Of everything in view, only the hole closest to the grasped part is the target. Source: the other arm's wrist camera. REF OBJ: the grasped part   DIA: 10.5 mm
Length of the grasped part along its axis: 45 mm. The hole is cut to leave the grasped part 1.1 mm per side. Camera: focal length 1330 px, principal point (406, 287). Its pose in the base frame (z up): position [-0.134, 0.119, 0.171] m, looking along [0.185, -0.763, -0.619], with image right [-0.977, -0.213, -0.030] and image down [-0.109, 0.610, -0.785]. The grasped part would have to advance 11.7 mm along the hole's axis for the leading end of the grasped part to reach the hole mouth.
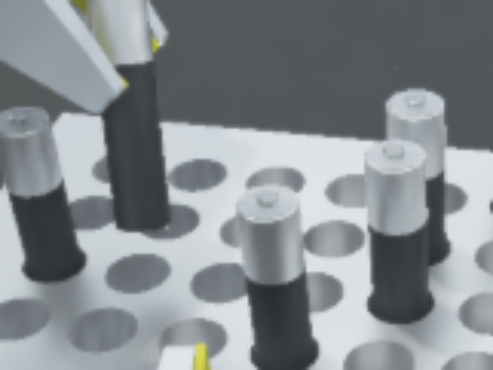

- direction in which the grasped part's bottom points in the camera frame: [0.06, 0.96, 0.29]
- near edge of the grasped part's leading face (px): (146, 232)
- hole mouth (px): (137, 272)
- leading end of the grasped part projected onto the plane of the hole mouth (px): (153, 275)
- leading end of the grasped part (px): (144, 226)
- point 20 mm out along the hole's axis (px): (121, 186)
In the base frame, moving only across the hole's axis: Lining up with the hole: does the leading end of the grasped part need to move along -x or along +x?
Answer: +x
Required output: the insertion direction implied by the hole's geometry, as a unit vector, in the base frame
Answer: [0.00, 0.00, -1.00]
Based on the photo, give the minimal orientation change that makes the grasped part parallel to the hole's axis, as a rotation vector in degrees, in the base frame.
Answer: [-21, -6, 0]
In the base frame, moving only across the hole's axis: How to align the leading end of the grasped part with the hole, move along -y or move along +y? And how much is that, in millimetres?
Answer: -y, 0.3 mm
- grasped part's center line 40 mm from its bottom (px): (118, 9)
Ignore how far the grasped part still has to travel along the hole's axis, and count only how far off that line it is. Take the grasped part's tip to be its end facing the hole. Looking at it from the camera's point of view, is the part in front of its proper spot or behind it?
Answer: front
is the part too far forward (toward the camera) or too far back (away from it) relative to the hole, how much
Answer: too far forward, 1.8 mm
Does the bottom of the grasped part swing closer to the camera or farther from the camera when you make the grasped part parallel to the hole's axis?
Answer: farther
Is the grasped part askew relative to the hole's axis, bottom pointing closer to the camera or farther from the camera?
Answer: closer
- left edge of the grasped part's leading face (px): (116, 229)
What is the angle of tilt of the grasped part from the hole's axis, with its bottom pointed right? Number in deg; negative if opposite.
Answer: -4
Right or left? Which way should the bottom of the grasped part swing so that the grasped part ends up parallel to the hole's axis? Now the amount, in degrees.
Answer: right, 4 degrees
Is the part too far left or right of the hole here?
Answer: right
